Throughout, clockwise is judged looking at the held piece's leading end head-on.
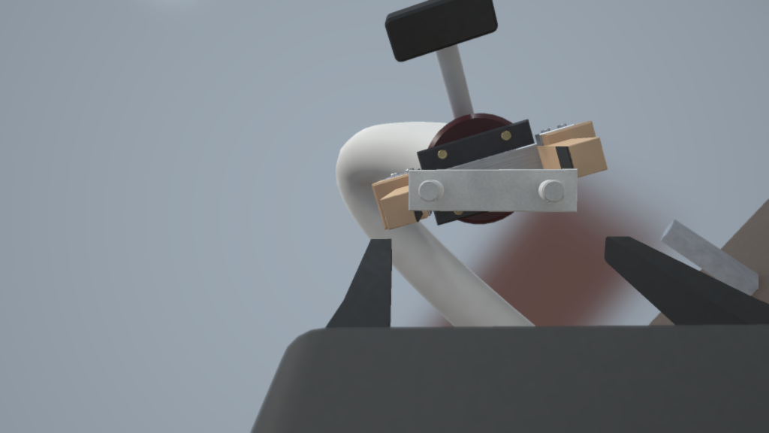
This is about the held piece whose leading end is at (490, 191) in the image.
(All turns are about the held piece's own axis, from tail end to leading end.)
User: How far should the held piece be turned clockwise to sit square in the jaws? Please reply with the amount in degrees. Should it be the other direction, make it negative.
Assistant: -16
